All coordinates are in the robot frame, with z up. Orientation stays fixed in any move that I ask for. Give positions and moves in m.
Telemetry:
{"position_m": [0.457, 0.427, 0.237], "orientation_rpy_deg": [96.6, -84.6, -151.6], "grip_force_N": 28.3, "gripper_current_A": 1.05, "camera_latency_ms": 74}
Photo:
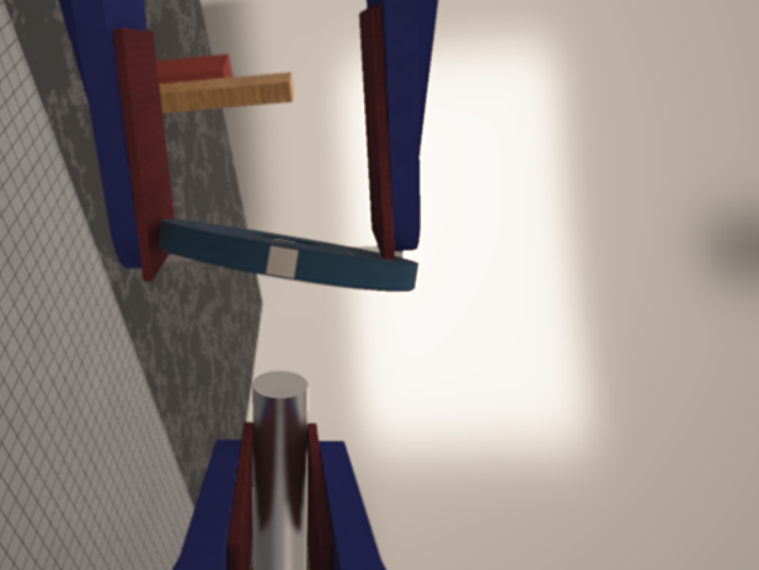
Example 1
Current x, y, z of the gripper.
[0.457, 0.427, 0.237]
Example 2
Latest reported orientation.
[96.6, -84.6, -151.6]
